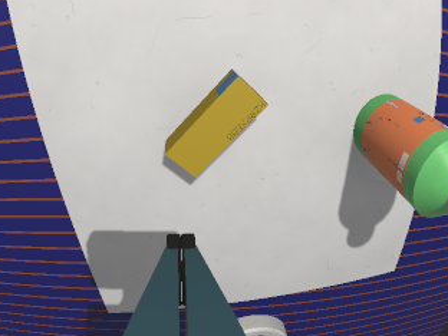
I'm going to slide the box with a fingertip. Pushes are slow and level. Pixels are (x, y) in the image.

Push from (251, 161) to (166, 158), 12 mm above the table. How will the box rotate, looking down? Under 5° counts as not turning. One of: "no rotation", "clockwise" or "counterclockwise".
clockwise
